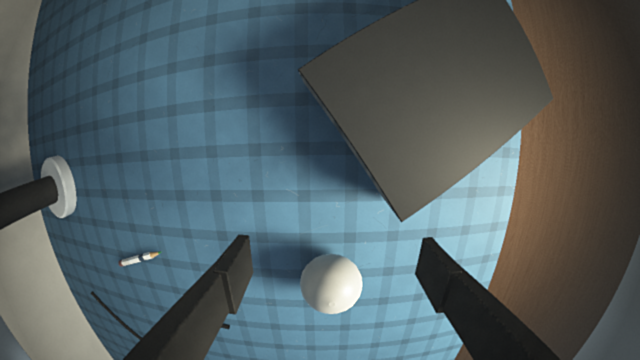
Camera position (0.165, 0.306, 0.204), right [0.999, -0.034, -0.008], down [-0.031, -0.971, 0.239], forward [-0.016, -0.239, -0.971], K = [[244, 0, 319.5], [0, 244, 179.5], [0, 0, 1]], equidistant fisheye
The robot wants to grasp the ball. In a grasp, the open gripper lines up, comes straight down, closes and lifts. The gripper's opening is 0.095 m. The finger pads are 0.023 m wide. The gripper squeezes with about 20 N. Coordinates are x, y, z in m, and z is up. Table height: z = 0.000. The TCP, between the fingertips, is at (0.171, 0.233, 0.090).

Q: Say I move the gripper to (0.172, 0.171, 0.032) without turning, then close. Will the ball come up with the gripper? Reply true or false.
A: true

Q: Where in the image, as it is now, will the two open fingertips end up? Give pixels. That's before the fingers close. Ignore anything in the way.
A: (279, 281) and (386, 281)

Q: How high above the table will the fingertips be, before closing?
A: 0.032 m
